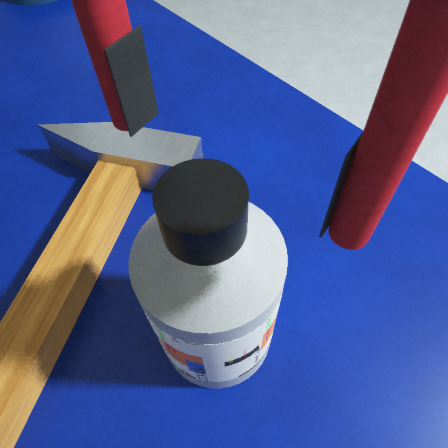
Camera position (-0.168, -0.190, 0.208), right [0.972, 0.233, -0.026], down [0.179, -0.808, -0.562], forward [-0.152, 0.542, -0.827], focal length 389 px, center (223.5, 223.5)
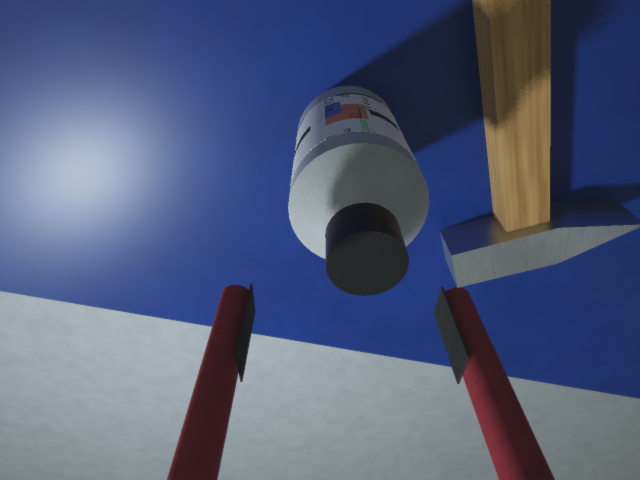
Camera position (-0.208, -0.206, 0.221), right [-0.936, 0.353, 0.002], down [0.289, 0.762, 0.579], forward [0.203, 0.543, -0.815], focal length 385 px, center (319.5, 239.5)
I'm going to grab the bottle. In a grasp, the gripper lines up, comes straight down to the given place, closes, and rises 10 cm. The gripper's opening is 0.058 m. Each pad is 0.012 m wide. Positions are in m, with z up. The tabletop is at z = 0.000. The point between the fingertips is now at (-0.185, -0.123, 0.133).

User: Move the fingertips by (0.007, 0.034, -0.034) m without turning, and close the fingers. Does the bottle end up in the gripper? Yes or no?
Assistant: No
